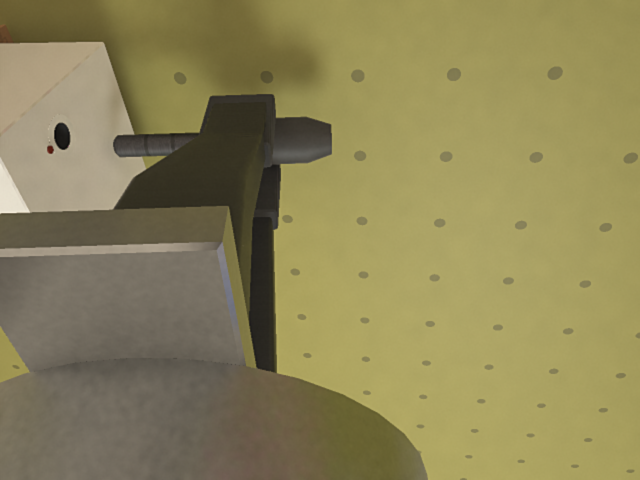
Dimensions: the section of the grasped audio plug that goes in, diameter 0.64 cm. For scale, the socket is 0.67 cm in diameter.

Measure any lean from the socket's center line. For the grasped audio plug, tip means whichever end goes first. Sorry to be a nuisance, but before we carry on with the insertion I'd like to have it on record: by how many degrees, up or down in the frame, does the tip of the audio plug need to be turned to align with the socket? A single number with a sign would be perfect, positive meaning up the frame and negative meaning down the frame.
+2°
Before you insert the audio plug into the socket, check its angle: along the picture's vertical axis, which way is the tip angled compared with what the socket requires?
Down
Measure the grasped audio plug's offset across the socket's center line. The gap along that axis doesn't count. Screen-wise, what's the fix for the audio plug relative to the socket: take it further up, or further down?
Take it further up on the screen.
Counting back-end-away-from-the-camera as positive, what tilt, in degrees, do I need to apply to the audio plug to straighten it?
-9 degrees
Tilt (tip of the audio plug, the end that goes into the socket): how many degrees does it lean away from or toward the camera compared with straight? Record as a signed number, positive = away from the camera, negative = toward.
-9°
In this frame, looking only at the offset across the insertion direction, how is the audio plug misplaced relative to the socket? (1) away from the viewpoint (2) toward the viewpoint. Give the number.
1
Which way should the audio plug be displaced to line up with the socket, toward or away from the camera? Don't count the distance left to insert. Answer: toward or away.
toward
